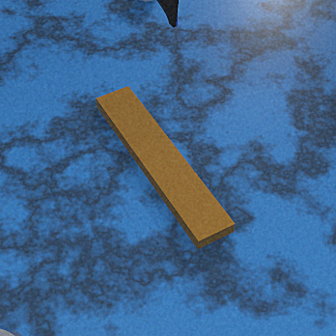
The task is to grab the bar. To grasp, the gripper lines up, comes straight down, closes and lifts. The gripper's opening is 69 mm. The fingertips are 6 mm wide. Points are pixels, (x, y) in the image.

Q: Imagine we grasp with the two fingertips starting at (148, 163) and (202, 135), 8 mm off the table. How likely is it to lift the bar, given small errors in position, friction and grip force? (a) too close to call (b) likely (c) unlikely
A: c
